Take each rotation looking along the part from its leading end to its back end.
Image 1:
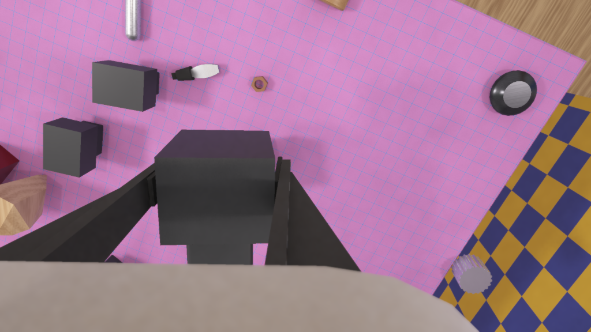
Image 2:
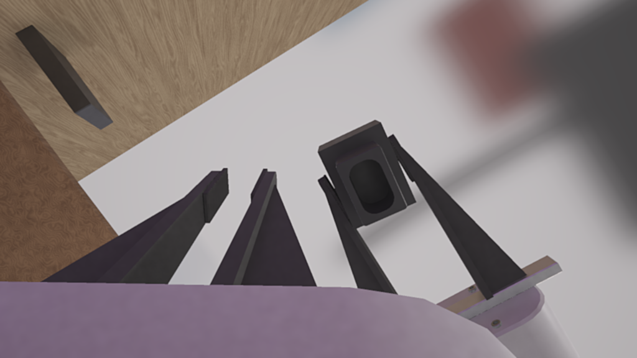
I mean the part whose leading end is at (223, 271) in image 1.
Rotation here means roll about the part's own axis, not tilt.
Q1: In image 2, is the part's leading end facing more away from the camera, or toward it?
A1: toward
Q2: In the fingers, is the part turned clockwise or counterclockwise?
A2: clockwise
